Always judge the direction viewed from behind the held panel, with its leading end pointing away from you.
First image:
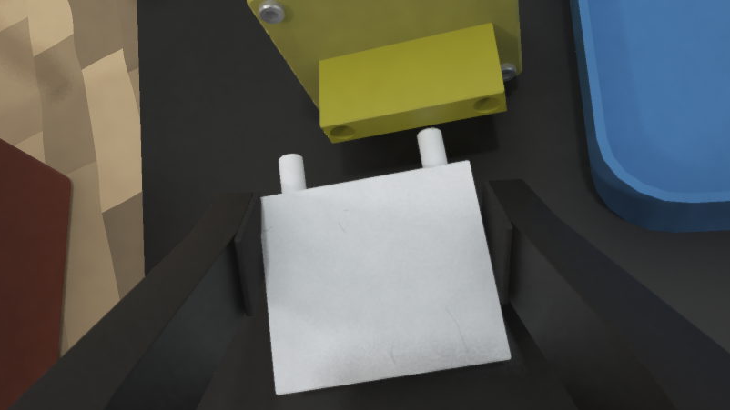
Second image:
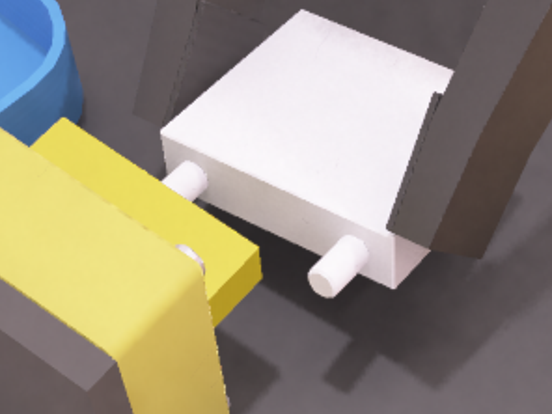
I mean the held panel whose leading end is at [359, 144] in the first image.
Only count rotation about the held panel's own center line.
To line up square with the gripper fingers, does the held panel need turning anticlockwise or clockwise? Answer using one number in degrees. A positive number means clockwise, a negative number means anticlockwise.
6
